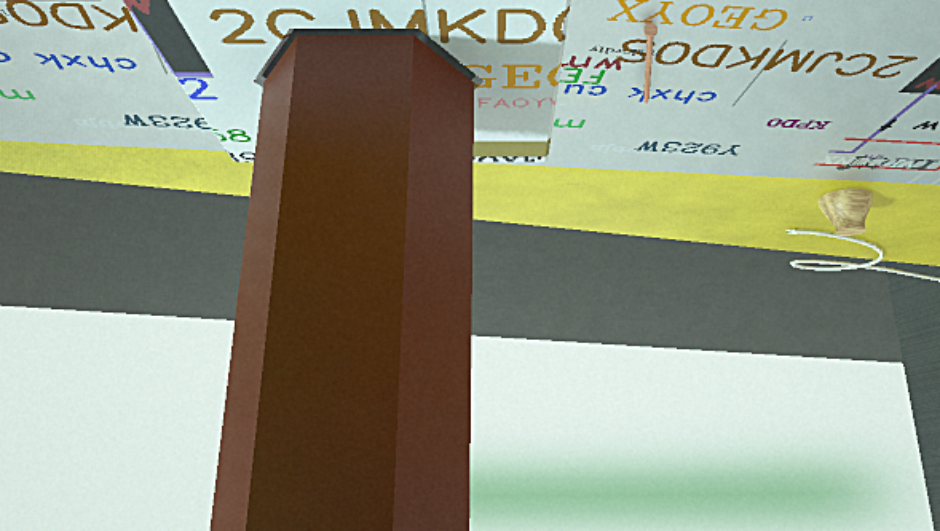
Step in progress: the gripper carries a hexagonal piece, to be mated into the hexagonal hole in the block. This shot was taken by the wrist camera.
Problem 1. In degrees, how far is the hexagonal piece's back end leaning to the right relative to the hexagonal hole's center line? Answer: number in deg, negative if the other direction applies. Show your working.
Tip at (368, 82)
50 mm back along its center line: (346, 428)
If it were straight, that would be at (346, 428)
The difference has a component of 0.3 px to the left
At about 7.91 px/mm, that's 0.3 / 7.91 = 0.0 mm
Its back end leans asin(0.0 / 50) = 0° that way
=> 0
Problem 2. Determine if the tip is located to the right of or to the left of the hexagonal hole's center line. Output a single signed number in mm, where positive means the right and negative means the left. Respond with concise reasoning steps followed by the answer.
Tip at (368, 82), hexagonal hole at (368, 81)
Gap along the axis ≈ 0.2 mm
Pushed straight in, it lands at (368, 81)
Its miss has a component of 0.1 px to the right
Scale that way ≈ 6.7 px/mm
Offset = 0.1 / 6.7 = 0.0 mm
=> 0.0
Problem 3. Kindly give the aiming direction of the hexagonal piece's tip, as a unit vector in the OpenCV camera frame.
[0.00, -0.92, 0.40]
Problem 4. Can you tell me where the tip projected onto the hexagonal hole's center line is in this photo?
(368, 82)
